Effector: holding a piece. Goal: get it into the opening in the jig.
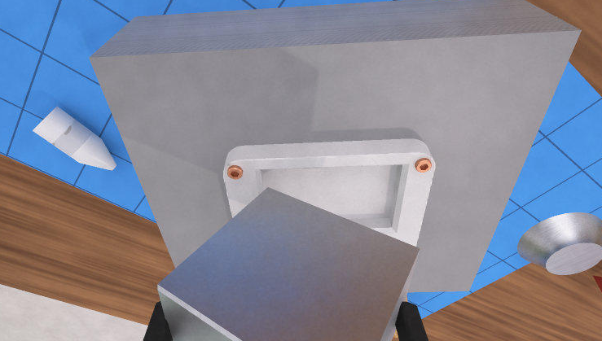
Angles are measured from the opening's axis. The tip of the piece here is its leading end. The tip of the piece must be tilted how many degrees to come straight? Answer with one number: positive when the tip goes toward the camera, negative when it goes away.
+11.2°
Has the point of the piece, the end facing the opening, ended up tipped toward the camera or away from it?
Away from it
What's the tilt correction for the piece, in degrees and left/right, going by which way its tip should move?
30.3° left
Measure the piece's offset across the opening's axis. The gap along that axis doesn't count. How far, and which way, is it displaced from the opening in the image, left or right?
1.1 mm left
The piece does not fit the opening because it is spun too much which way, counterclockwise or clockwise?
clockwise
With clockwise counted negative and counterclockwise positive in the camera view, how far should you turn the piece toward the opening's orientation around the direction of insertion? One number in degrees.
+2.4°
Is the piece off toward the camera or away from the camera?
toward the camera
